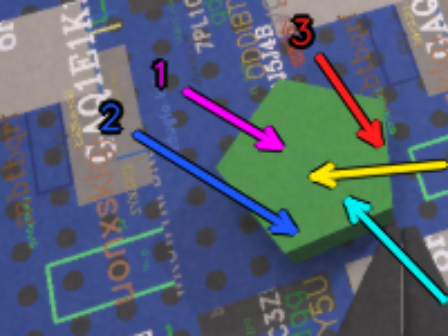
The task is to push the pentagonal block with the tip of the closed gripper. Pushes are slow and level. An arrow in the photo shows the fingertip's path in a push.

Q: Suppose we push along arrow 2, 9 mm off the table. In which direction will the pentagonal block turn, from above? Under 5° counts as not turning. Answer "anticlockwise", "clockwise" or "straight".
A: anticlockwise
